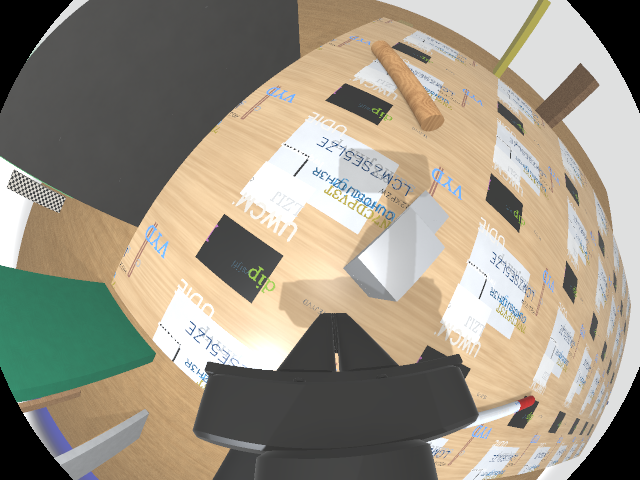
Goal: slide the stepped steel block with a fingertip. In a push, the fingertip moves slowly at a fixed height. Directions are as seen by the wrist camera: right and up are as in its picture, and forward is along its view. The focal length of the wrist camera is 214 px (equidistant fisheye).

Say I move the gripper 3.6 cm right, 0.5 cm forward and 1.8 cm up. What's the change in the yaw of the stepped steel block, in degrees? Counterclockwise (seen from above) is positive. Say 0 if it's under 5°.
12

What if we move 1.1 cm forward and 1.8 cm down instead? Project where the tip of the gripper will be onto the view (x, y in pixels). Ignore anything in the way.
(331, 334)

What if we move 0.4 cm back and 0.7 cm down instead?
(333, 328)

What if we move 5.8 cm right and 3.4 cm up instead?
(427, 255)
